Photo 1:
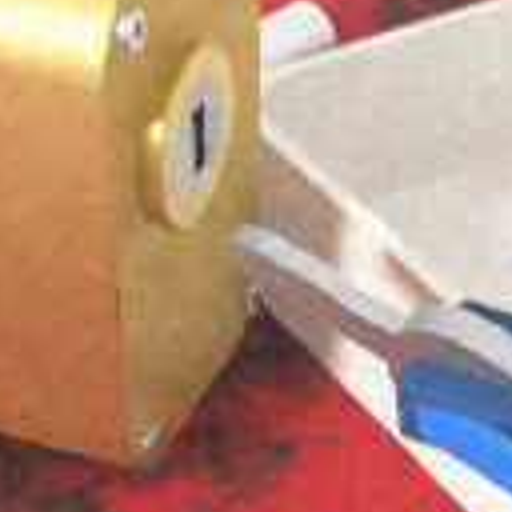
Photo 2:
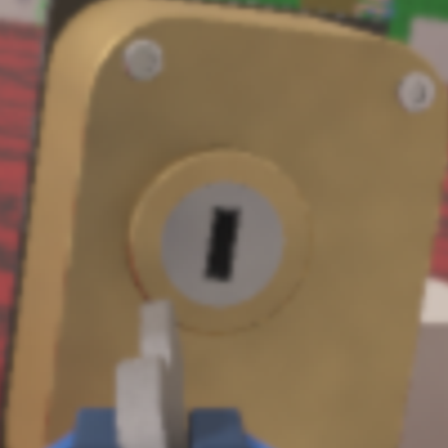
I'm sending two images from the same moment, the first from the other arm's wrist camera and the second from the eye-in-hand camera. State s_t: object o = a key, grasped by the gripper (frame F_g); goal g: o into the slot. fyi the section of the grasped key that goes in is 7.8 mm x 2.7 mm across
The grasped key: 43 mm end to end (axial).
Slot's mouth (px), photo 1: x=198, y=138
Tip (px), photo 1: x=235, y=236
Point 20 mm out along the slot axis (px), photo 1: x=369, y=175
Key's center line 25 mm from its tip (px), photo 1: x=427, y=356
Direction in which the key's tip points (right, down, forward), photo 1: [-0.82, -0.55, 0.17]
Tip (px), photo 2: x=160, y=310
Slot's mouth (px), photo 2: x=222, y=244
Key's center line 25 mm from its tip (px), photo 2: x=164, y=441
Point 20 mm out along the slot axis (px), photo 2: x=269, y=285
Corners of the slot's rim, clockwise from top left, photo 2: x=213, y=206, x=241, y=209, x=230, y=282, x=203, y=279
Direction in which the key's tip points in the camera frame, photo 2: [0.00, -0.49, 0.87]
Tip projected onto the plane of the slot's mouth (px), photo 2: x=147, y=294
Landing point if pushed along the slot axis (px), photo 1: x=172, y=222
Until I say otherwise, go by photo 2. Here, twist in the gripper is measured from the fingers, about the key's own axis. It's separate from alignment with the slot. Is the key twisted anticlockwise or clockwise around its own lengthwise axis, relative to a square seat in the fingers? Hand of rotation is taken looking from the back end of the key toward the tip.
Anticlockwise
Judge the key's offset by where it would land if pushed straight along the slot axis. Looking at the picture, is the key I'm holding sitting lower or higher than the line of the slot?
lower
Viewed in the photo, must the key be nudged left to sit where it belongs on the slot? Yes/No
No
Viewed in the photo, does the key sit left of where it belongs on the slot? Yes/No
Yes
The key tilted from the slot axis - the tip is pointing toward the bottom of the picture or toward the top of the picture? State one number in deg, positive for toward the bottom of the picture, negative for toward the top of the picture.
-15.2
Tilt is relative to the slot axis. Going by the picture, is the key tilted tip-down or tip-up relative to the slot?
tip-up
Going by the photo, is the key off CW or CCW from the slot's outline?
It's off 22.4° CCW.
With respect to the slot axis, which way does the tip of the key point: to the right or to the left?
Right
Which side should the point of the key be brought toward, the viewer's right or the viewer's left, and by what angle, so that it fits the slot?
The viewer's left, 10.2°
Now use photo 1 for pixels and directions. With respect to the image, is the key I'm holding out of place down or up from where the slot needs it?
down
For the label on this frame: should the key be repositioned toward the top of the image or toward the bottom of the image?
Top
